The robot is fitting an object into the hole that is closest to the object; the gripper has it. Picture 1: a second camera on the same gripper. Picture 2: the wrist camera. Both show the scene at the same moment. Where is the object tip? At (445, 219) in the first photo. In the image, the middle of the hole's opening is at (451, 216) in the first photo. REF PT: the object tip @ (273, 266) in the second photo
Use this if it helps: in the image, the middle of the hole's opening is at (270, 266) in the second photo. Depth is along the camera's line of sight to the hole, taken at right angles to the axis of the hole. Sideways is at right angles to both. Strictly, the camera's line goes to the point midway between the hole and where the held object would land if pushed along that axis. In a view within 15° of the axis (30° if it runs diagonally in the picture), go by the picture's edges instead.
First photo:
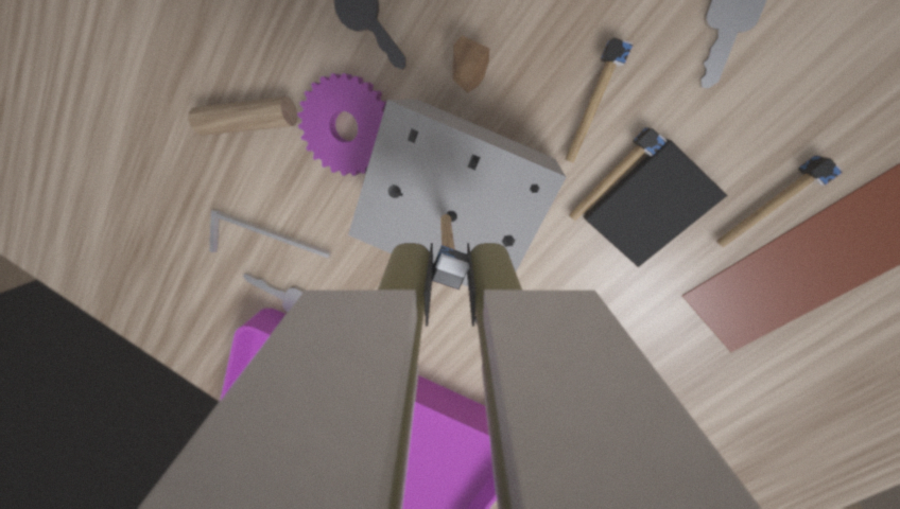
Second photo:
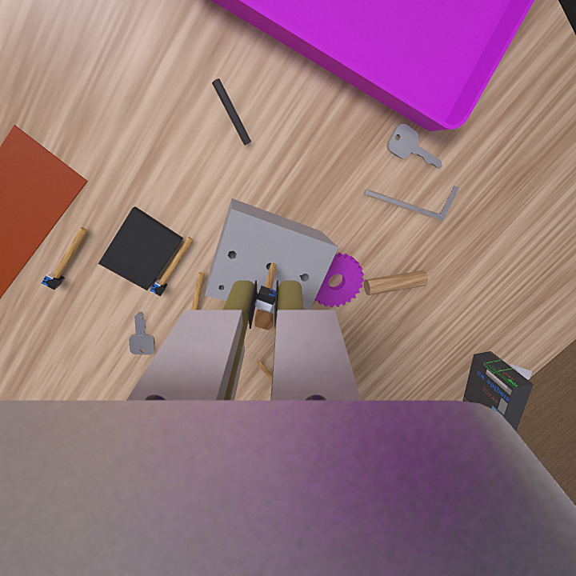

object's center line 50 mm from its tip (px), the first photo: (450, 272)
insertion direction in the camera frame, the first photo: [0.16, -0.38, 0.91]
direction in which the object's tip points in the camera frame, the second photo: [0.04, -0.43, 0.90]
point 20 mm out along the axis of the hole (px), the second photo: (273, 278)
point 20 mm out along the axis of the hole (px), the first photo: (442, 232)

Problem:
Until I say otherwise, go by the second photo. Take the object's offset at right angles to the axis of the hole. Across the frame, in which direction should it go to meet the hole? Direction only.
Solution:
left

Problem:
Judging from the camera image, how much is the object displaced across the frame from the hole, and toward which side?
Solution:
2.3 mm toward the right
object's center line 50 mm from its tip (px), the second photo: (264, 301)

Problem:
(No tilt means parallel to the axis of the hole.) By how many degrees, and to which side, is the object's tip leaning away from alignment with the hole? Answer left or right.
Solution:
11 degrees, right
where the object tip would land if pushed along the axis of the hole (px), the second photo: (273, 265)
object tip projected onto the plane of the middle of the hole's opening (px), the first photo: (446, 218)
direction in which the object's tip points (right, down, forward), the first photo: [-0.04, -0.38, 0.92]

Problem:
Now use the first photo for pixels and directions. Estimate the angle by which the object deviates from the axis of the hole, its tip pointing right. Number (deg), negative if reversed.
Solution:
-10

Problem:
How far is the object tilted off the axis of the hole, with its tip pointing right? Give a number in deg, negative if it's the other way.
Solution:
-10
